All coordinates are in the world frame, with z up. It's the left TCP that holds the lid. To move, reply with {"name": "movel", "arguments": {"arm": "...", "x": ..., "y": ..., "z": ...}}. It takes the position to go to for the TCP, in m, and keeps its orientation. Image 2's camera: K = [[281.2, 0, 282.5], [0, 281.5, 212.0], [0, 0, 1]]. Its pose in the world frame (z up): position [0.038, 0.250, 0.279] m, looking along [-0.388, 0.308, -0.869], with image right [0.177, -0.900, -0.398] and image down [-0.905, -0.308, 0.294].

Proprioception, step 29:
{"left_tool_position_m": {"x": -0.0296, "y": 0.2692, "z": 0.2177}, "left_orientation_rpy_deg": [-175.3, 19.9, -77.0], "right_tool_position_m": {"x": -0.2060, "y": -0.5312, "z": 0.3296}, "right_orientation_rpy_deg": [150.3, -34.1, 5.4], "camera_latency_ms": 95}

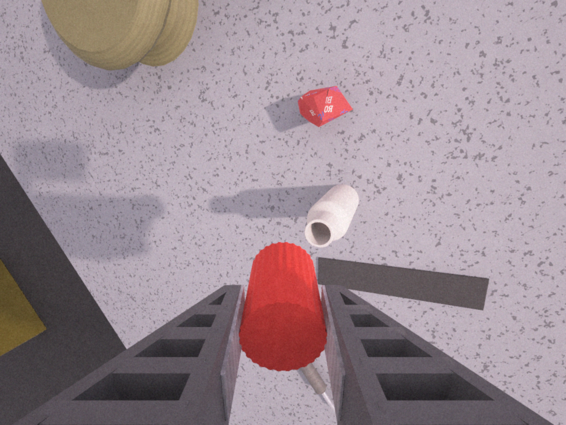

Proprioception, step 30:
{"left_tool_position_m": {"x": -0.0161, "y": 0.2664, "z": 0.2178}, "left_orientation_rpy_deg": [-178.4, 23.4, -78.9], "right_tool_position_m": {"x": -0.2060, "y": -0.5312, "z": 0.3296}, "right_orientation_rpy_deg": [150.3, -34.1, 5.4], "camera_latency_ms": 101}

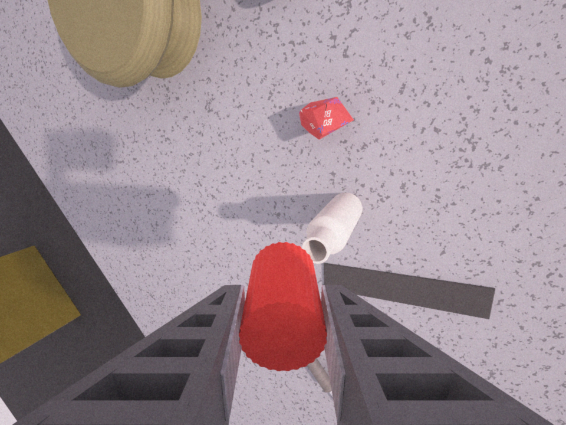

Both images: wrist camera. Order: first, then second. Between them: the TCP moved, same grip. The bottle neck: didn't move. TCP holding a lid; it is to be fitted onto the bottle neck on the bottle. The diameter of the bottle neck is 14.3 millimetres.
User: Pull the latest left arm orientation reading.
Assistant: [-178.4, 23.4, -78.9]
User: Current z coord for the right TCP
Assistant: 0.3296
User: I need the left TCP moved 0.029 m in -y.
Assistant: {"name": "movel", "arguments": {"arm": "left", "x": -0.0161, "y": 0.2374, "z": 0.2178}}
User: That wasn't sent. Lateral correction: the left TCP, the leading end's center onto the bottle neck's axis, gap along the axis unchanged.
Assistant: {"name": "movel", "arguments": {"arm": "left", "x": -0.0295, "y": 0.2656, "z": 0.2178}}
